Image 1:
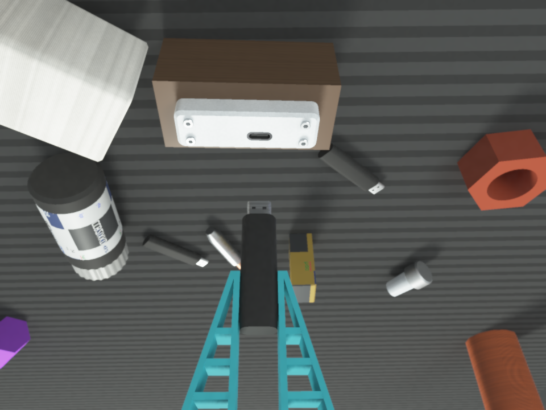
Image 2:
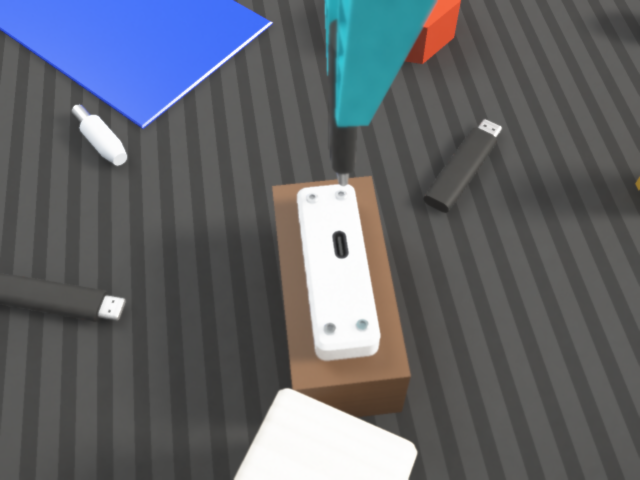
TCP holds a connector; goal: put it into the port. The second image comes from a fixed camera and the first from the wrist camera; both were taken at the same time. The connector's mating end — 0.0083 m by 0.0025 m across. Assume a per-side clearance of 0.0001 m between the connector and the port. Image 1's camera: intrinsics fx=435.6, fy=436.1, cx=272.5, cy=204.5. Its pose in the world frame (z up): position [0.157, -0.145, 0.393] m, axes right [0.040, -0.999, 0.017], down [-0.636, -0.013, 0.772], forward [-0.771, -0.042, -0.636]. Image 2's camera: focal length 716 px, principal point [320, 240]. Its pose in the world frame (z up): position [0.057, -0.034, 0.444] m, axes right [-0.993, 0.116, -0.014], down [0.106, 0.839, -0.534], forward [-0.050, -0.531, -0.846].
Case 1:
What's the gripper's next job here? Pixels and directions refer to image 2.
It's lined up and straight, so slide it straight in.
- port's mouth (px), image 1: [259, 136]
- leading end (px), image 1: [259, 202]
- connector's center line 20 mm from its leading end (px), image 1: [258, 251]
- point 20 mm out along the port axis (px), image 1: [259, 172]
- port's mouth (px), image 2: [340, 244]
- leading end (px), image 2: [341, 174]
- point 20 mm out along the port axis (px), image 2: [341, 206]
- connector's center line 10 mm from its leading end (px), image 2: [342, 150]
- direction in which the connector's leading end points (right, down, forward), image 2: [0.01, 0.53, 0.85]
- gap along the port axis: 34.5 mm
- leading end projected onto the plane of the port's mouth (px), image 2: [340, 244]
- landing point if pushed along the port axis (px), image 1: [259, 136]
